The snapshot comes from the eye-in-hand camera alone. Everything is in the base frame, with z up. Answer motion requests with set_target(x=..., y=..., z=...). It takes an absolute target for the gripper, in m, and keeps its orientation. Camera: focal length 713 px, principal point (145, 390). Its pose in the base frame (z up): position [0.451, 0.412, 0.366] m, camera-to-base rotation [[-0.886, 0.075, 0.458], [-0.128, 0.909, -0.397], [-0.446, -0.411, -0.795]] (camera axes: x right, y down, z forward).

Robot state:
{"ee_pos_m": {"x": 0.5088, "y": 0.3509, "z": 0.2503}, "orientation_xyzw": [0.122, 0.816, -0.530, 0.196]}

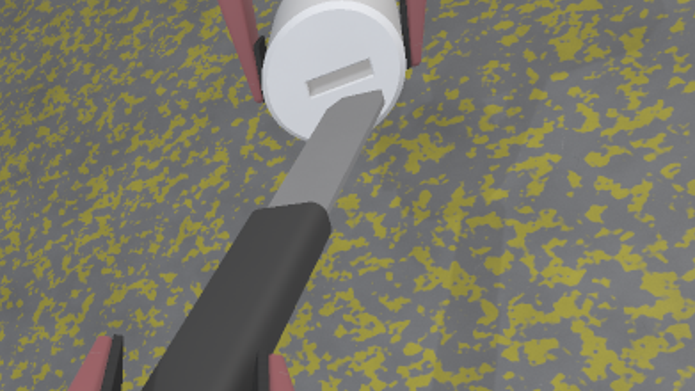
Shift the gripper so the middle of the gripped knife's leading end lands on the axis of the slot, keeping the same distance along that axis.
set_target(x=0.5158, y=0.3514, z=0.2507)
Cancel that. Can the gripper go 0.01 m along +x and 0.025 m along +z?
set_target(x=0.5188, y=0.3509, z=0.2753)
